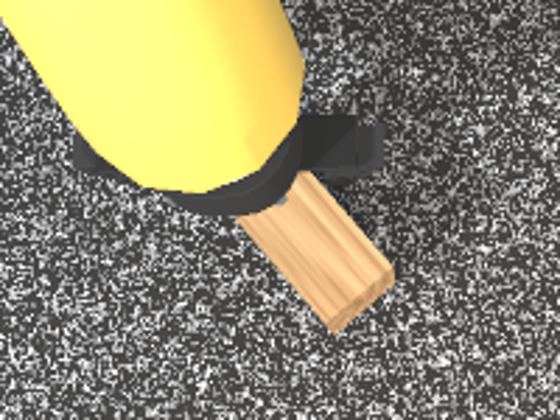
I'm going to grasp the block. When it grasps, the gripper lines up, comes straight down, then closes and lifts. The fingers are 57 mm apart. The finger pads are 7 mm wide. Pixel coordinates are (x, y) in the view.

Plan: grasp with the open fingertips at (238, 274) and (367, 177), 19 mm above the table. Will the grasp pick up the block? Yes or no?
Yes
